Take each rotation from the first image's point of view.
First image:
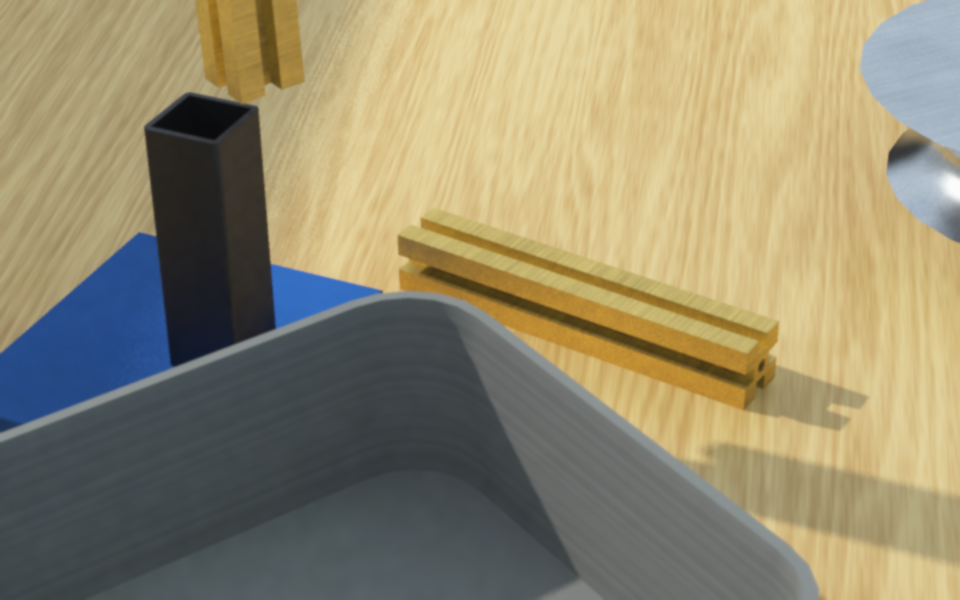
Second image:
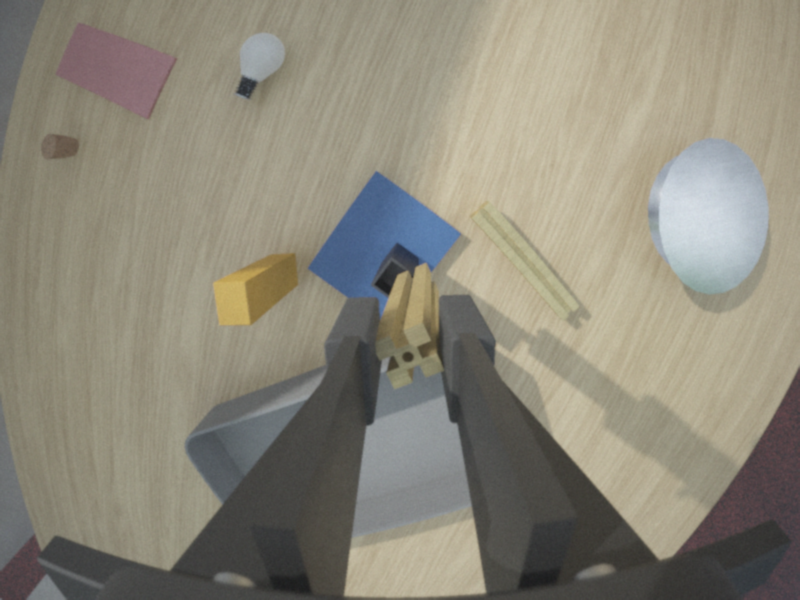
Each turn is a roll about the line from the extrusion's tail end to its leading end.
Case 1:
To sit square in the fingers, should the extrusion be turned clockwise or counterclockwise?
clockwise
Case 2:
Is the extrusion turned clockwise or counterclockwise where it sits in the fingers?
counterclockwise
